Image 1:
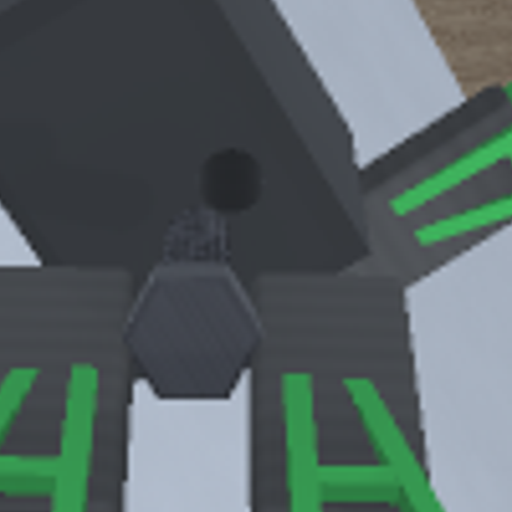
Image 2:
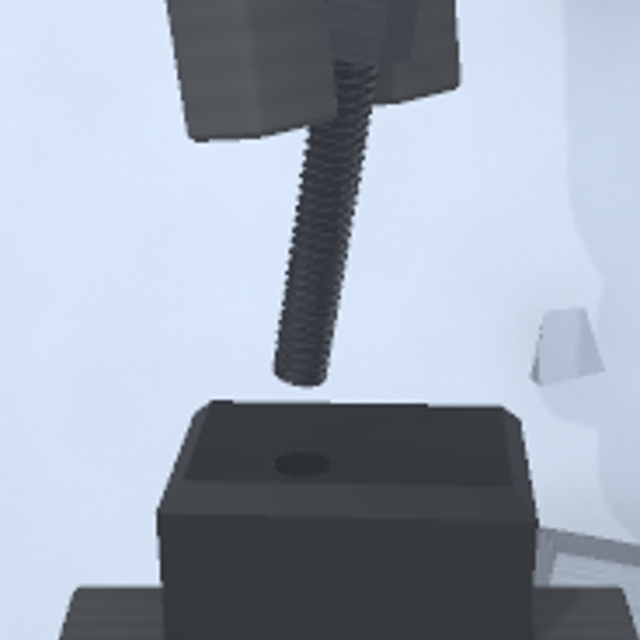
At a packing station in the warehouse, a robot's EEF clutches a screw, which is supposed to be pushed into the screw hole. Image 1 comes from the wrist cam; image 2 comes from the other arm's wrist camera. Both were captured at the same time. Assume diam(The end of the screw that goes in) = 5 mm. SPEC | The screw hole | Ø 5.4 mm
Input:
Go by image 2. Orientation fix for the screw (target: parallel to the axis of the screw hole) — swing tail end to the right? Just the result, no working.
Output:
No
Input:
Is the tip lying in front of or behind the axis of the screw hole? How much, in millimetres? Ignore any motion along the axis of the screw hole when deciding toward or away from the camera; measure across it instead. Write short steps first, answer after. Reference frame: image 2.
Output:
Image 2: tip at [299, 375], screw hole at [302, 464]
Image 1: tip at [198, 238], screw hole at [231, 181]
Let g be the gap along the axis, d the offset away from image 2's camera, and s the offset to the right in image 2
s ≈ -0.1 mm
In image 2 it looks 7.7 mm out along the axis: 0.92 g + 0.39 d = 7.7
In image 1 it looks -2.6 mm across the axis (right is positive): -0.82 d - 0.57 s = -2.6
Solving: g = 7.0 mm, d = 3.2 mm
Answer: Behind, 3.2 mm
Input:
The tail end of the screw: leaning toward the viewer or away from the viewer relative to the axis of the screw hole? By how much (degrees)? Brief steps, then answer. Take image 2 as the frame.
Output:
If it were straight, the screw would be seen about 71° from end-on
It's seen about 64° from end-on
Its tail end leans 71 - 64 = 7° toward the viewer, so its tip points away from the viewer
Answer: Toward, 7 degrees
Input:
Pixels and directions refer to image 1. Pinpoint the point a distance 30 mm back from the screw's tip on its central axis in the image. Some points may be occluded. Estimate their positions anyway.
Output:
[192, 333]
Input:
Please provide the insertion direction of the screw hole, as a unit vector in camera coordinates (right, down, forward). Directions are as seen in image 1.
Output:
[0.01, -0.46, 0.89]
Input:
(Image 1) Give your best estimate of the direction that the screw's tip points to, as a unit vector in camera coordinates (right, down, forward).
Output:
[0.01, -0.28, 0.96]
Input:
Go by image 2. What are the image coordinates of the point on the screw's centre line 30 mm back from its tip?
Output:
[356, 10]
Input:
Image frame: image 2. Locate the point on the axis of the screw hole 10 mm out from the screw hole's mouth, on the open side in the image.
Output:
[300, 354]
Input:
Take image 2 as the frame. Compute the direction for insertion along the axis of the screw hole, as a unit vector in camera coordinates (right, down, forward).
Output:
[0.00, 0.85, 0.52]
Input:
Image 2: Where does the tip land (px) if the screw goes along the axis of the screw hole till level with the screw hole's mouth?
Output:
[300, 449]
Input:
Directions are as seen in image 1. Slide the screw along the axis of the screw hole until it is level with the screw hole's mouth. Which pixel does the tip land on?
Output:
[198, 204]
